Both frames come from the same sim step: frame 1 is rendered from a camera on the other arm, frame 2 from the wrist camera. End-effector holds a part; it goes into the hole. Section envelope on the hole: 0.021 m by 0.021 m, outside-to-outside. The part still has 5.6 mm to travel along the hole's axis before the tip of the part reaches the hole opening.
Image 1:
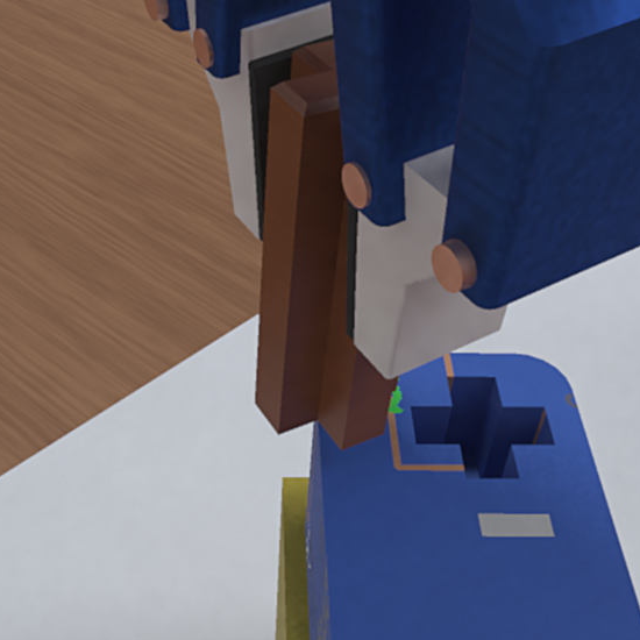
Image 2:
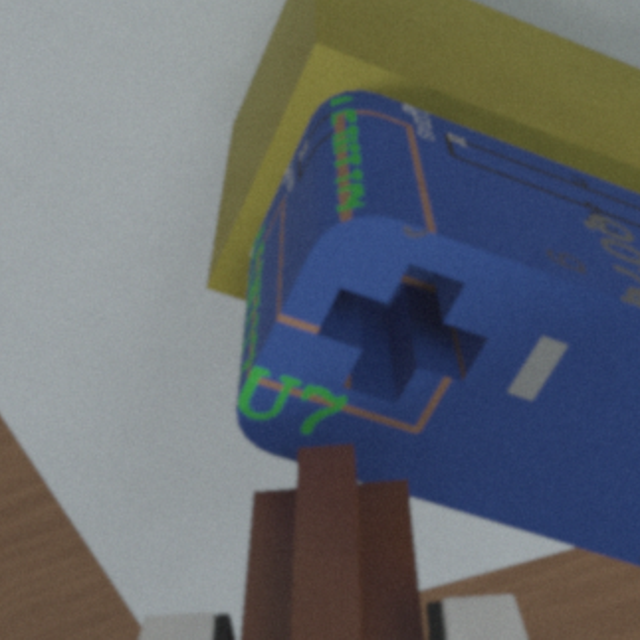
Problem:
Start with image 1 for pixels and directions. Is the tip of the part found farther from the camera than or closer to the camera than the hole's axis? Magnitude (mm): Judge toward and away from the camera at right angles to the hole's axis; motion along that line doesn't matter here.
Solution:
closer, 6 mm

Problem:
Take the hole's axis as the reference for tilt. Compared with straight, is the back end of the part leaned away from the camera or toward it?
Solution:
Away from the camera

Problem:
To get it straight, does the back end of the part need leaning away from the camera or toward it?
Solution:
Toward the camera

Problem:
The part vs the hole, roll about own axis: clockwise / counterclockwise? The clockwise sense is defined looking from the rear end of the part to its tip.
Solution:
counterclockwise

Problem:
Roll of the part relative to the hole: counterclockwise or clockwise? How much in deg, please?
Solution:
counterclockwise, 28°

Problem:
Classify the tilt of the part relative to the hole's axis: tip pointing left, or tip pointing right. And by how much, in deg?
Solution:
left, 1°

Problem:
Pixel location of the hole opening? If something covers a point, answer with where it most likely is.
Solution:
(481, 425)

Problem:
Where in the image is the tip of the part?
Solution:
(325, 401)

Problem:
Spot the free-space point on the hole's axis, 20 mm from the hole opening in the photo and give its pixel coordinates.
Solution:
(507, 329)

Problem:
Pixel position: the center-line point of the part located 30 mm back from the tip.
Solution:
(346, 236)

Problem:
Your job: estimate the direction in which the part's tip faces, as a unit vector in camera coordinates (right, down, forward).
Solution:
[-0.02, 0.70, 0.71]

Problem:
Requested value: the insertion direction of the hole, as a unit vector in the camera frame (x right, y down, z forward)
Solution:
[0.01, 0.68, 0.73]

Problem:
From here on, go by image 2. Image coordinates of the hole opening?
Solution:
(402, 336)

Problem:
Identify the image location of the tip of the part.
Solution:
(333, 500)

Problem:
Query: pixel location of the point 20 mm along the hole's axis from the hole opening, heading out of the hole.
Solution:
(418, 449)

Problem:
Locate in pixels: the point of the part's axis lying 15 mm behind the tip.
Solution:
(333, 595)

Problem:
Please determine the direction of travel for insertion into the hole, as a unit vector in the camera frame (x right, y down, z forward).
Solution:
[-0.02, -0.42, 0.91]

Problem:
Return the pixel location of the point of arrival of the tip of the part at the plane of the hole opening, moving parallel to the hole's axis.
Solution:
(332, 469)

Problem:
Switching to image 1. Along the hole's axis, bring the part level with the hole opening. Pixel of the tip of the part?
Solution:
(323, 426)

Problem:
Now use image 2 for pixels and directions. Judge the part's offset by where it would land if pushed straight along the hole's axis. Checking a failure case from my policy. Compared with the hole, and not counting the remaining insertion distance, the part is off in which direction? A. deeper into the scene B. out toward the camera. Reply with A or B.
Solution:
A

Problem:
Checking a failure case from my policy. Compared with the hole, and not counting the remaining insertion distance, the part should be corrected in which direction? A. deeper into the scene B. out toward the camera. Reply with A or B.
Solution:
B
